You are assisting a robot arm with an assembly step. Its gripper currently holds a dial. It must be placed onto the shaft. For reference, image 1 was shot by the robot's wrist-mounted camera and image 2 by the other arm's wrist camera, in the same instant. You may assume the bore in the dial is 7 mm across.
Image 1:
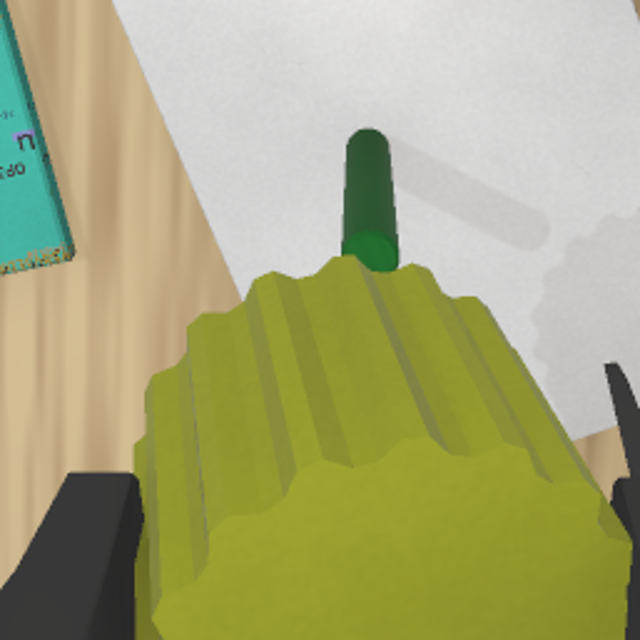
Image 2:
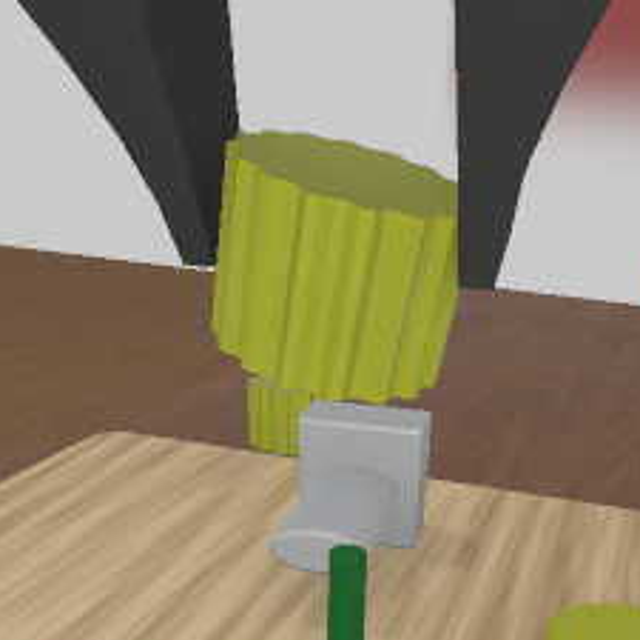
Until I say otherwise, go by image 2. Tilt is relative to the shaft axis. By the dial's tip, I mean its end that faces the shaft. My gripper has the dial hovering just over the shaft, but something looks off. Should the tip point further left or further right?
Further right.
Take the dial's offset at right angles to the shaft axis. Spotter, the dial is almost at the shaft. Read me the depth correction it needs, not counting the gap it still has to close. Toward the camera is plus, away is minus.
-2 mm
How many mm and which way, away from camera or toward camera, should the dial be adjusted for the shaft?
2 mm away from the camera.
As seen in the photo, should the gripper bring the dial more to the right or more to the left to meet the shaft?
It should bring it more to the right.
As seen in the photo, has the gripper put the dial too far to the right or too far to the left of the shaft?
It has put it too far to the left.
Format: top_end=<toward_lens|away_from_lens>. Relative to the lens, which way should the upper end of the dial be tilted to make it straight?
top_end=away_from_lens
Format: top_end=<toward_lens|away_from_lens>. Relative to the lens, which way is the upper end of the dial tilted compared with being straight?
top_end=toward_lens
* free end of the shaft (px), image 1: (370, 259)
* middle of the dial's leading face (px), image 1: (336, 436)
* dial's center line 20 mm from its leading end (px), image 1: (389, 617)
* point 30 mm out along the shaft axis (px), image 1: (373, 388)
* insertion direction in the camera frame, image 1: [0.01, -0.18, 0.98]
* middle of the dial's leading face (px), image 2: (327, 349)
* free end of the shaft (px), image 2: (347, 550)
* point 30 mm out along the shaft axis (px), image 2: (352, 368)
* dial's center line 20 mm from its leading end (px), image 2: (352, 202)
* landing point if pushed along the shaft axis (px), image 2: (325, 554)
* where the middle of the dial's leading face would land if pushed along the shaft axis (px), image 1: (342, 282)
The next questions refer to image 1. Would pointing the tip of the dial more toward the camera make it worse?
Yes
